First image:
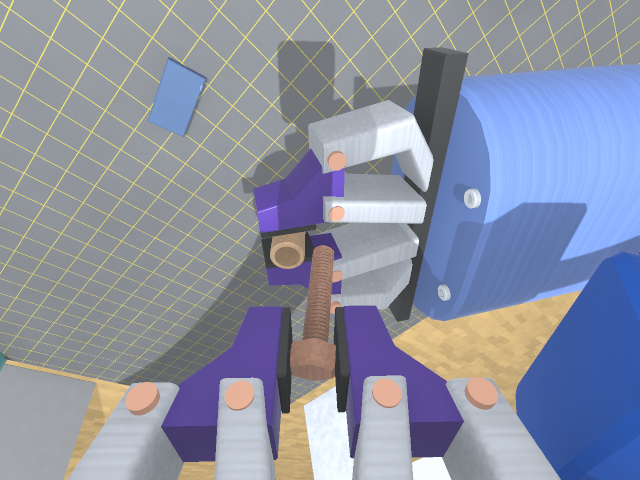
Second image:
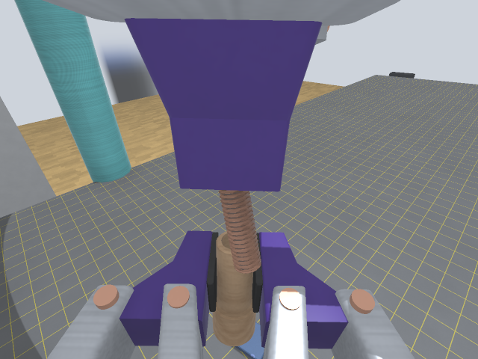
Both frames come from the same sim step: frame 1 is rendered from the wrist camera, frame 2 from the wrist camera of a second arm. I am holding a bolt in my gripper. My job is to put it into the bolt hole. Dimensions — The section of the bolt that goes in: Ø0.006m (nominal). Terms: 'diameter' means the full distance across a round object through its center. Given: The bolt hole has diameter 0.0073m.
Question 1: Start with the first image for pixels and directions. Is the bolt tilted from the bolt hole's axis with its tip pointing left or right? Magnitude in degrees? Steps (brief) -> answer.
Tip at (323, 251)
30 mm back along its center line: (313, 359)
If it were straight, that would be at (328, 345)
The difference has a component of 13.7 px left
At about 4.82 px/mm, that's 13.7 / 4.82 = 2.8 mm
Its tail end leans asin(2.8 / 30) = 5° that way, so its tip points right
Answer: Right, 5°

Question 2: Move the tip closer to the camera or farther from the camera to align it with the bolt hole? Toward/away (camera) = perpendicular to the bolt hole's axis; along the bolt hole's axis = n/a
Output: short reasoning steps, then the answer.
The first image: tip at (323, 251), bolt hole at (287, 256)
The second image: tip at (247, 264), bolt hole at (235, 240)
Let g be the gap along the axis, d the offset away from the first image's camera, and s the offset to the right in the first image
s ≈ 10.1 mm
In the first image it looks -2.2 mm out along the axis: 0.64 g + 0.76 d - 0.06 s = -2.2
In the second image it looks 2.7 mm across the axis (right is positive): -1.0 d - 0.06 s = 2.7
Solving: g = 1.4 mm, d = -3.3 mm
Answer: Farther

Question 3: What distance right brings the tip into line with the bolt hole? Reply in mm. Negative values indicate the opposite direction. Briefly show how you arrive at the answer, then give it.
Tip at (323, 251), bolt hole at (287, 256)
Gap along the axis ≈ 1.6 mm
Pushed straight in, it lands at (323, 248)
Its miss has a component of 36.0 px right
Scale that way ≈ 3.56 px/mm
Offset = 36.0 / 3.56 = 10.1 mm
Answer: -10.1

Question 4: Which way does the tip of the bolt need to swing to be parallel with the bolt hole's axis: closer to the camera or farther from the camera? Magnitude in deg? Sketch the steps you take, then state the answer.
Tip at (323, 251)
30 mm back along its center line: (313, 359)
If it were straight, that would be at (328, 345)
The difference has a component of 16.6 px farther from the camera
At about 2.87 px/mm, that's 16.6 / 2.87 = 5.8 mm
Its tail end leans asin(5.8 / 30) = 11° that way, so its tip points closer to the camera
Answer: Farther, 11°

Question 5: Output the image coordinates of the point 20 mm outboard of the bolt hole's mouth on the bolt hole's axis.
(282, 311)

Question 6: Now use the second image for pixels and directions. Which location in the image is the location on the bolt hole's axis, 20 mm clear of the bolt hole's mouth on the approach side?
(236, 166)

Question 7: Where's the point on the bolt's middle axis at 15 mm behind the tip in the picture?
(235, 200)

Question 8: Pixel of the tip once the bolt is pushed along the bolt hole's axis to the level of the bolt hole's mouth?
(247, 270)

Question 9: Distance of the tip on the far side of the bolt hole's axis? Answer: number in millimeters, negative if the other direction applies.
-10.2
